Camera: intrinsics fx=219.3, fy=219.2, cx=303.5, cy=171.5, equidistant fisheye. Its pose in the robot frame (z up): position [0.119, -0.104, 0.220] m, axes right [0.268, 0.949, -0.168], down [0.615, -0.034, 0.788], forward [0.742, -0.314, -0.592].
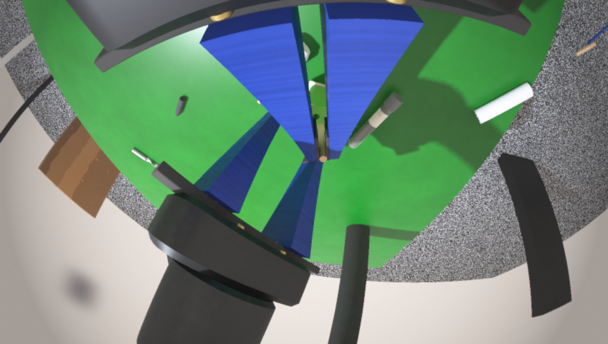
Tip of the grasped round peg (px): (320, 126)
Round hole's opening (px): (316, 116)
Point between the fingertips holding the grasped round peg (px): (322, 151)
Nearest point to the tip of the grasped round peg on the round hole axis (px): (315, 121)
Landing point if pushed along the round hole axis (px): (321, 121)
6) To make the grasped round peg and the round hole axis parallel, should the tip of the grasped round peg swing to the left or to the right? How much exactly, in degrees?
Right, 6°
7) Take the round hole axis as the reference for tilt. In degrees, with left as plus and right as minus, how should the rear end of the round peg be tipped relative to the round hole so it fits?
+6°
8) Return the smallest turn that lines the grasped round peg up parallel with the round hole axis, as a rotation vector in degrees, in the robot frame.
[5, -2, 1]
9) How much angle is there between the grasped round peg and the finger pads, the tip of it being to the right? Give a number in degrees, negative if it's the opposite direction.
0
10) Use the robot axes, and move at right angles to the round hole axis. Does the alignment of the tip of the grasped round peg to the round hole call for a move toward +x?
No
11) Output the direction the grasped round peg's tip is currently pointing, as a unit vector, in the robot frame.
[0.16, -0.19, -0.97]
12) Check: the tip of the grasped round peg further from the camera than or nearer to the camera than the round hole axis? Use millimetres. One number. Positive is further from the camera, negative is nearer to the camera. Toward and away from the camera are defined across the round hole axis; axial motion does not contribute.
3.4
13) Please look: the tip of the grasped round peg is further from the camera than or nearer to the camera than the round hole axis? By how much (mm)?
Further, 3.4 mm
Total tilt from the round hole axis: 6°
